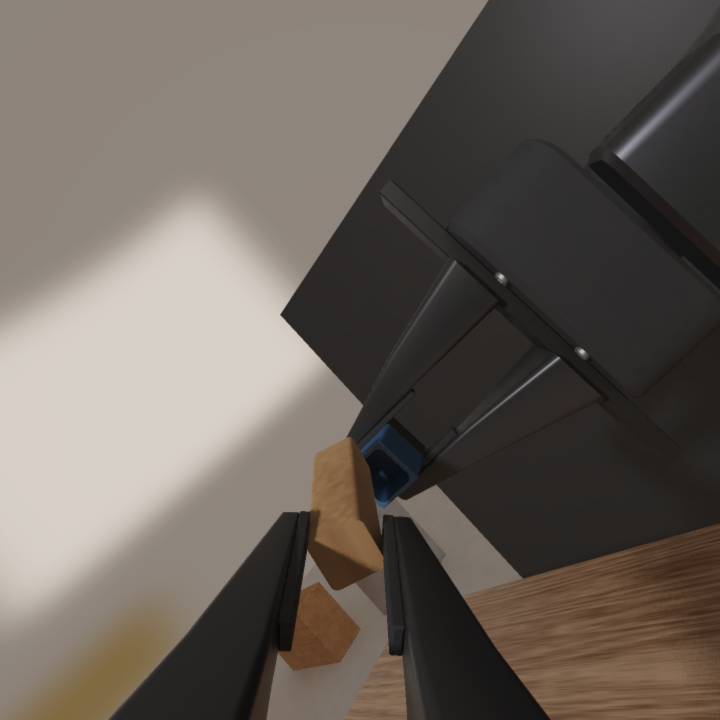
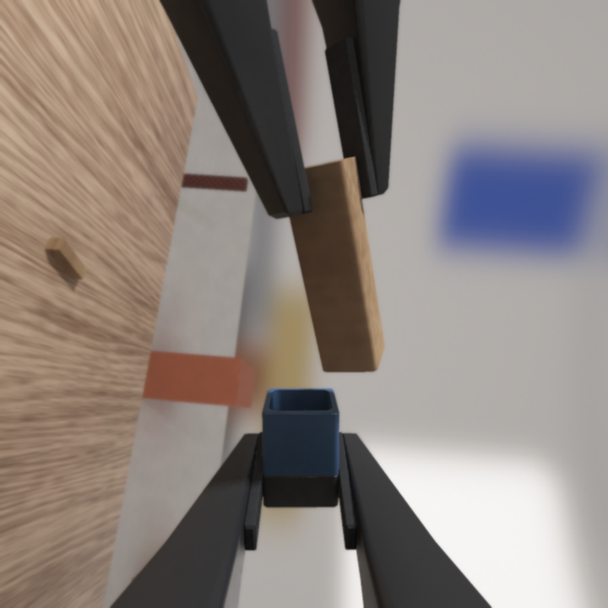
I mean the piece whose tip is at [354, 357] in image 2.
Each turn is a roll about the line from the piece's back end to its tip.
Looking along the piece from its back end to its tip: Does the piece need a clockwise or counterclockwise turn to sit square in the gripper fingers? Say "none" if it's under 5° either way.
Clockwise
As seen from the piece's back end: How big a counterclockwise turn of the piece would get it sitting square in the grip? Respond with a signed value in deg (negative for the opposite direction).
-30
